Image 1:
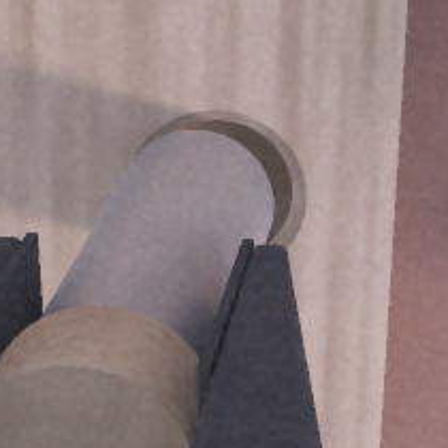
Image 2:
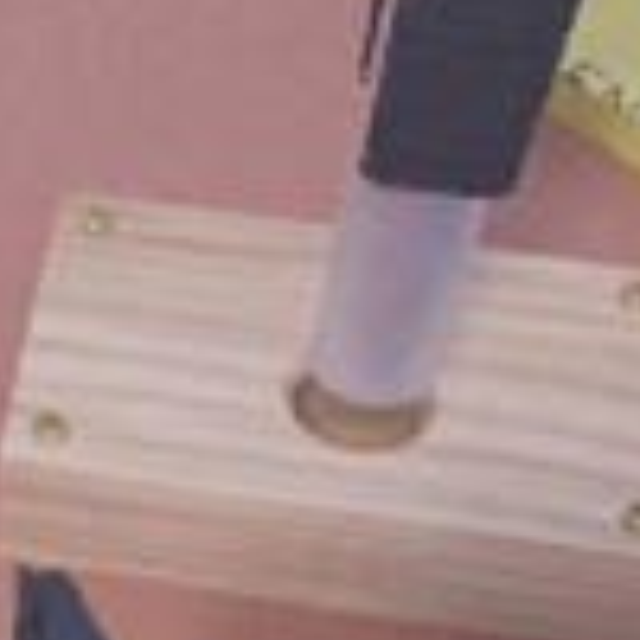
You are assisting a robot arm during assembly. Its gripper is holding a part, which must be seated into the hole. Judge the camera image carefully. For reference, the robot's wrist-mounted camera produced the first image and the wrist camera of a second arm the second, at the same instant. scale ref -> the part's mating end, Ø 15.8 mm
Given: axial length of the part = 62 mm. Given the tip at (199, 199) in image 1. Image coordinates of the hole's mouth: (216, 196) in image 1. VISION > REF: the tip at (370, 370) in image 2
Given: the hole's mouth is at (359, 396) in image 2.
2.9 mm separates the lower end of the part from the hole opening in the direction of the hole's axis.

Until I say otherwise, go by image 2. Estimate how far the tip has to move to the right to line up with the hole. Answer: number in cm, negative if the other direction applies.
-0.05
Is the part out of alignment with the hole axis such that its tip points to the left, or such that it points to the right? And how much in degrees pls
0°
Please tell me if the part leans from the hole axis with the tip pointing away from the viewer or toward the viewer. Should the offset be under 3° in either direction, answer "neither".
Toward
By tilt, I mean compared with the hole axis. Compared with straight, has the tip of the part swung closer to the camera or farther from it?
closer
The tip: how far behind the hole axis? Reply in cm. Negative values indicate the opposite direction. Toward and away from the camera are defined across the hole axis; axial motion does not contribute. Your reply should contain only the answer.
0.17
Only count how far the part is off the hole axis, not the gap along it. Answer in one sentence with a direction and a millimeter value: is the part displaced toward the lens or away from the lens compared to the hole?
It is displaced 1.7 mm away from the lens.
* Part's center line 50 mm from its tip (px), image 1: (108, 404)
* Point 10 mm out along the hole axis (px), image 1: (213, 229)
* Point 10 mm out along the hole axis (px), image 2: (374, 337)
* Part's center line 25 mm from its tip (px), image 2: (413, 198)
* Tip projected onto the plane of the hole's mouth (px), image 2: (365, 387)
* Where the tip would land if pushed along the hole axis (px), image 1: (200, 190)
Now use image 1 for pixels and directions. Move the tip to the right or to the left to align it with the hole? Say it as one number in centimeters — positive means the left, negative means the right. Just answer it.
-0.17
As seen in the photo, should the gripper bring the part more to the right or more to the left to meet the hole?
It should bring it more to the right.
